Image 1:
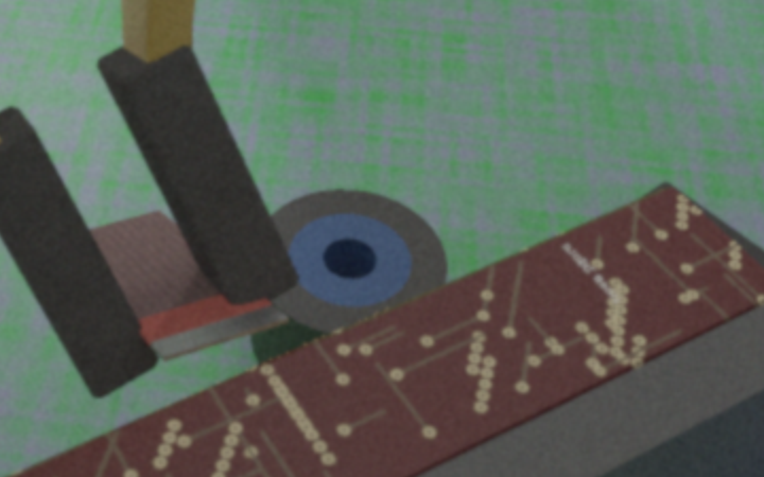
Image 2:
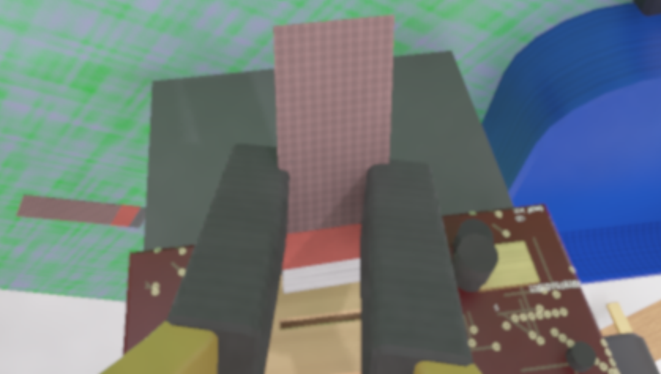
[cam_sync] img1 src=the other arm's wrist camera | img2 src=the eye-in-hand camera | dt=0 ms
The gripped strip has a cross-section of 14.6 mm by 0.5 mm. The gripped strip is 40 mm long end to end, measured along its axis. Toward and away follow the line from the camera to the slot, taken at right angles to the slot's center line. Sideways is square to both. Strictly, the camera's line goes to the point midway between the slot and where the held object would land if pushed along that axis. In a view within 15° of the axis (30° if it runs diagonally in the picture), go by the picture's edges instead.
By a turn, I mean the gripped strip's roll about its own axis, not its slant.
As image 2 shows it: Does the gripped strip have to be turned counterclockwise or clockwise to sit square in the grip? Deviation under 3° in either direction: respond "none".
clockwise
